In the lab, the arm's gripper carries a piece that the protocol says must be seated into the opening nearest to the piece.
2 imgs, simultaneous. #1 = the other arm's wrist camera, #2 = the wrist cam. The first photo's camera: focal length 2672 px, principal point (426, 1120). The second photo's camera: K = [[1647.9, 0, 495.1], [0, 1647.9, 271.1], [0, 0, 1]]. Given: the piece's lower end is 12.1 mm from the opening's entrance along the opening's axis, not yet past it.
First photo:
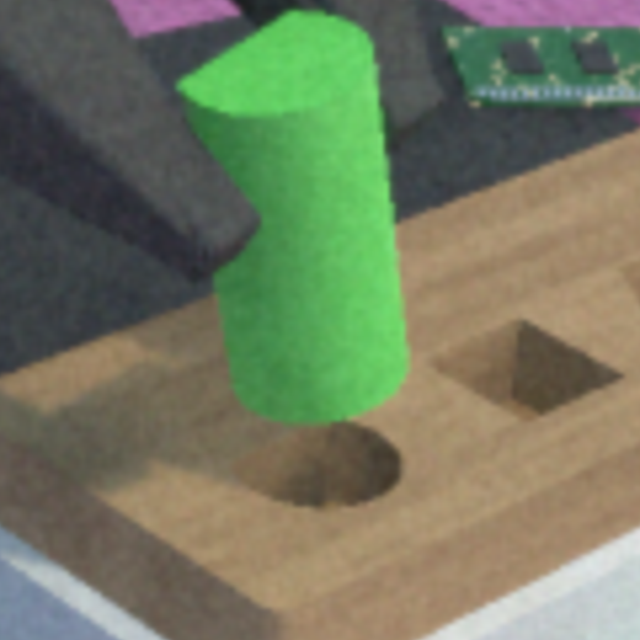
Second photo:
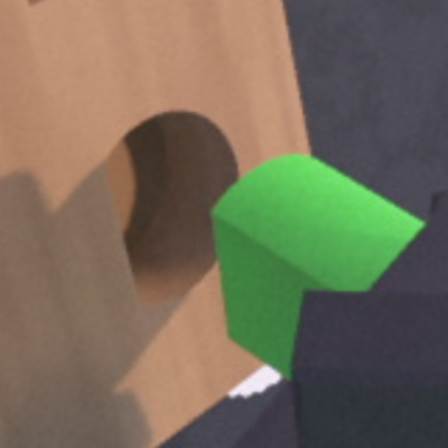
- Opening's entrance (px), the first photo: (316, 460)
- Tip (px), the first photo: (319, 370)
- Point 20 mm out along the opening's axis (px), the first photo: (326, 295)
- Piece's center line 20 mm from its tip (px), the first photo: (295, 204)
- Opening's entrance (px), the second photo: (166, 209)
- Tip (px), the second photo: (263, 247)
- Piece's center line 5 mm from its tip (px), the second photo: (300, 271)
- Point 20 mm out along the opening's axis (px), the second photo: (314, 263)
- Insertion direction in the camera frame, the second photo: [-0.79, -0.27, 0.56]
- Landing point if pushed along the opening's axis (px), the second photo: (176, 215)
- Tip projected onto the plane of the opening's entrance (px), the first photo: (313, 468)
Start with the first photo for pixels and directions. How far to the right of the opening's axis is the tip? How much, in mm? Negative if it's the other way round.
-0.2
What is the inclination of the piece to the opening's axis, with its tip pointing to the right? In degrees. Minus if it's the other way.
10.1
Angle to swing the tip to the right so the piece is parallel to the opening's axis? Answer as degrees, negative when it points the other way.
-10.1
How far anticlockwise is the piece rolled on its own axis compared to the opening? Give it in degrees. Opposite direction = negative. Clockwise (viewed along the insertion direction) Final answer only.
2.8
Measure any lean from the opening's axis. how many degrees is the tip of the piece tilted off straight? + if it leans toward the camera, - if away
-5.6°
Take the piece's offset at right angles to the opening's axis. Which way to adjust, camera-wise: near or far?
Far.
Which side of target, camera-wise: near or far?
Near.
